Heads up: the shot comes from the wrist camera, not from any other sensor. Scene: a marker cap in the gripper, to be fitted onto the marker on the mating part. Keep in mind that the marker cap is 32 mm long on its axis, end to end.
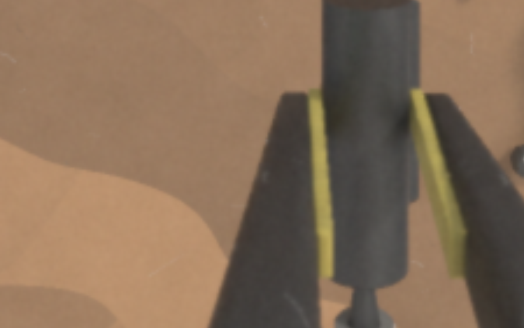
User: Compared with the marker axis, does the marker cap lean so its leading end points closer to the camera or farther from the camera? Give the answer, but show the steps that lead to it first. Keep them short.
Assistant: If it were straight, the marker cap would be seen about 58° from end-on
It's seen about 64° from end-on
Its back end leans 64 - 58 = 6° farther from the camera, so its leading end points closer to the camera
So: Closer
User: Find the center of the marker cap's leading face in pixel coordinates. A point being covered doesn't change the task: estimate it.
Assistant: (364, 269)
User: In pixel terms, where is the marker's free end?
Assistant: (364, 280)
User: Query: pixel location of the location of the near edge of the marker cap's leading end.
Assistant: (363, 290)
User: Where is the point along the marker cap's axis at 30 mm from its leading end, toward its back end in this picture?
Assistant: (365, 17)
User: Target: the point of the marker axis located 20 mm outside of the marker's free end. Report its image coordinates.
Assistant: (365, 122)
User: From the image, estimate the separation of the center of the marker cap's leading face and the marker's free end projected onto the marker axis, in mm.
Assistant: 1.5 mm
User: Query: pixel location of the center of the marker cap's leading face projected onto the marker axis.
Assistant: (364, 268)
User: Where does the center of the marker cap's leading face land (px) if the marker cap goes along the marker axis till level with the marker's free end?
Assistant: (364, 280)
